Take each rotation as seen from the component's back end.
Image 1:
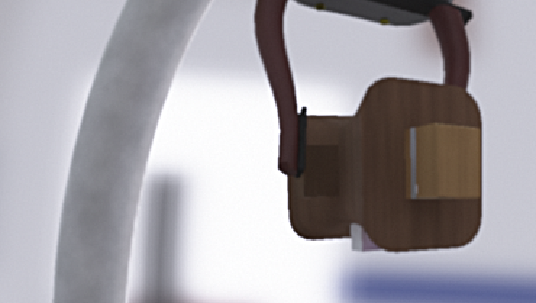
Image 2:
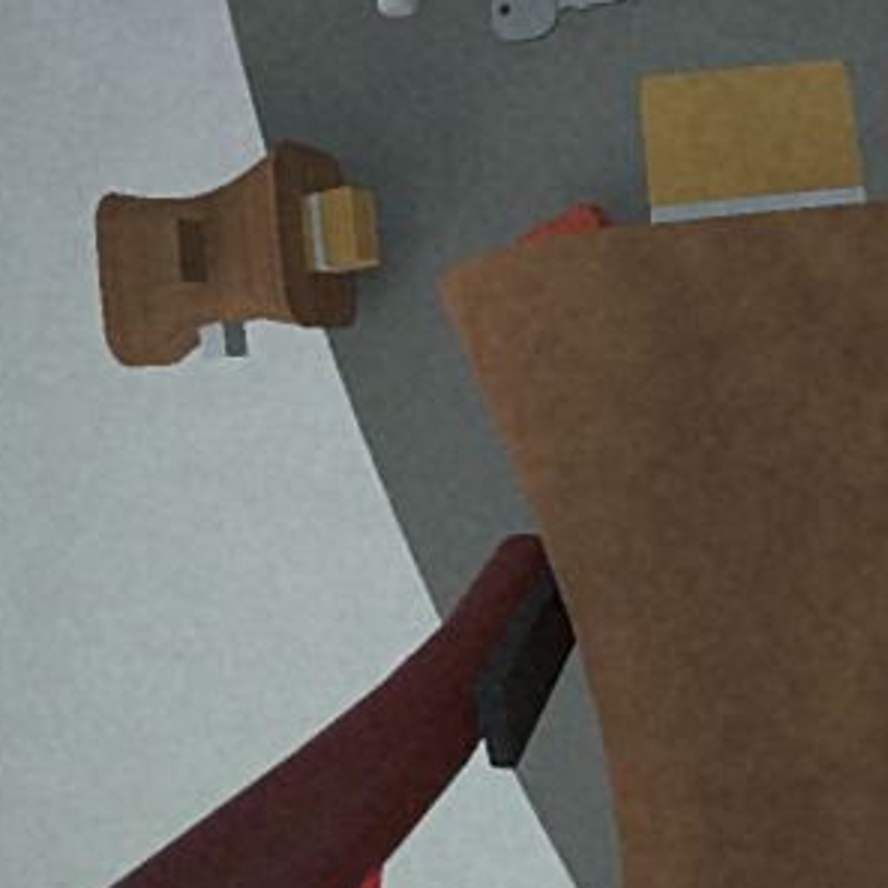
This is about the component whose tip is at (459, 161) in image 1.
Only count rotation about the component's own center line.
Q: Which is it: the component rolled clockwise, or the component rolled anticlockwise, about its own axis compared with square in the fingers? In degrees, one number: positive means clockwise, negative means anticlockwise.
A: 9
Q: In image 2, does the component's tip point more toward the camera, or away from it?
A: Away
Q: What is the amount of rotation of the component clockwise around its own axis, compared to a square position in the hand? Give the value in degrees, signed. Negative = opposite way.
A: 9
